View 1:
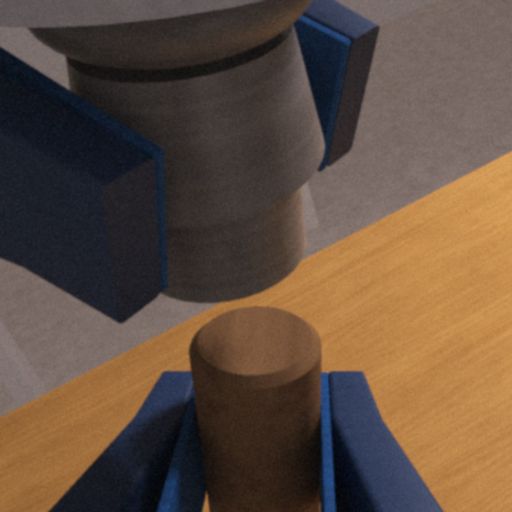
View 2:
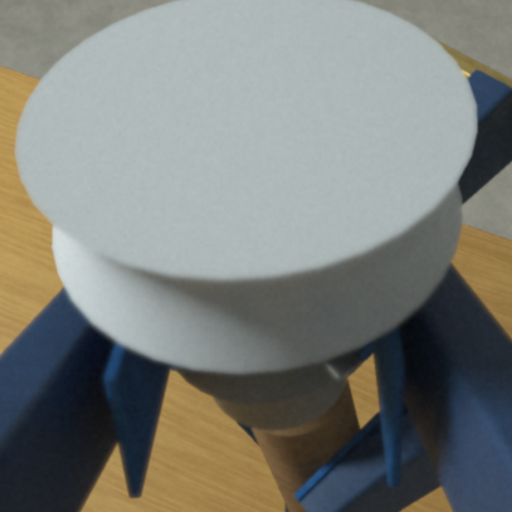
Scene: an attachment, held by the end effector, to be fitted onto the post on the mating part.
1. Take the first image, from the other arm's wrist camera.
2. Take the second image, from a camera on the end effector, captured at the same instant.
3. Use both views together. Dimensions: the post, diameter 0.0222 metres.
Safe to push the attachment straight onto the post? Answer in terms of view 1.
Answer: Not yet. Swing the attachment's tail end 5.0 deg right and 6.0 deg away from the camera, pivoting on its leading end. Move the attachment 4.2 mm right and 3.6 mm toward the camera. Then slide it straight on.
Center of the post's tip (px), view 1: (255, 338)
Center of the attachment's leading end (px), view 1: (223, 250)
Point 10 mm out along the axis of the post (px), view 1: (252, 287)
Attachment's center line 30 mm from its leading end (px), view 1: (185, 58)
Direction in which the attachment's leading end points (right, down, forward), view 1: [0.07, 0.75, 0.66]
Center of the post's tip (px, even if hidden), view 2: (291, 380)
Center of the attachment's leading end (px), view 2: (278, 364)
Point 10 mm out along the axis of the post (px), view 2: (282, 353)
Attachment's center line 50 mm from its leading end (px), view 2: (257, 163)
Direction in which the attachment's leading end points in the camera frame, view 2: [0.00, 0.73, 0.68]
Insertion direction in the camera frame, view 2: [0.13, 0.72, 0.68]
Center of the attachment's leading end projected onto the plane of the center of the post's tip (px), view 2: (292, 405)
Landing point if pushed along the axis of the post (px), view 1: (229, 327)
